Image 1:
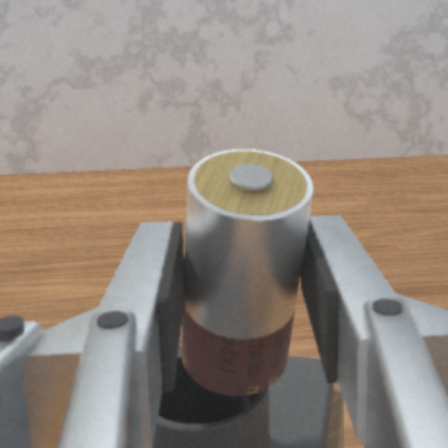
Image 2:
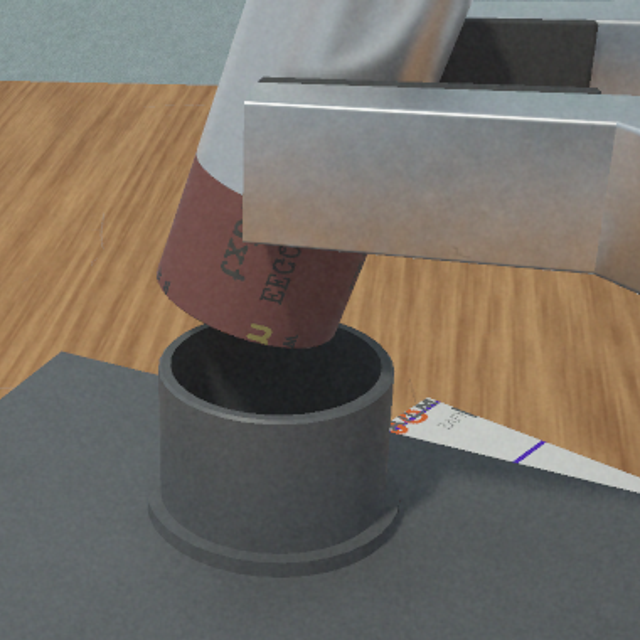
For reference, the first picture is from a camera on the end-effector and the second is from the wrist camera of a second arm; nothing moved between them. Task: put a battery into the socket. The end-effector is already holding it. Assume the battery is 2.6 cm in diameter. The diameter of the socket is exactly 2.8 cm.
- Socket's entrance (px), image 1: x=202, y=385
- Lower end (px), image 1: x=234, y=351
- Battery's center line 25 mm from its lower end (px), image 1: x=242, y=273
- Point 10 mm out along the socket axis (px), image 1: x=201, y=346
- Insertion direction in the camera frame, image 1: [0.02, 0.98, 0.20]
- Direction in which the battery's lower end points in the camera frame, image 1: [-0.09, 0.87, 0.48]
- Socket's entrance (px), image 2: x=274, y=362
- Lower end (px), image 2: x=245, y=301
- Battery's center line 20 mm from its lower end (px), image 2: x=294, y=169
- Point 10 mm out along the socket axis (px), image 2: x=276, y=295
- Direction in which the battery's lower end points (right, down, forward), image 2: [-0.25, 0.83, 0.49]
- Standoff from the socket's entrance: 5 mm
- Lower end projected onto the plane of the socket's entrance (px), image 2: x=244, y=333
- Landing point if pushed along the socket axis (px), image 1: x=235, y=369

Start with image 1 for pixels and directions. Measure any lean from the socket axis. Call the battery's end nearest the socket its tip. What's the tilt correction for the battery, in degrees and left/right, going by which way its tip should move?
4.5° right

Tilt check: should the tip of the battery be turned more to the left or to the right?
right

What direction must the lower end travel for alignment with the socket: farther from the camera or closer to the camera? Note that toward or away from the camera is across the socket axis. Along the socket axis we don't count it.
Closer

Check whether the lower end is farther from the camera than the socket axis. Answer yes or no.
Yes

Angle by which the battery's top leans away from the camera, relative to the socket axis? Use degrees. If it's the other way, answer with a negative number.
-17.4

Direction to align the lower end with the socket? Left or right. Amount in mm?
8 mm left

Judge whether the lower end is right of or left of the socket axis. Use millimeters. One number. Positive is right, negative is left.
8
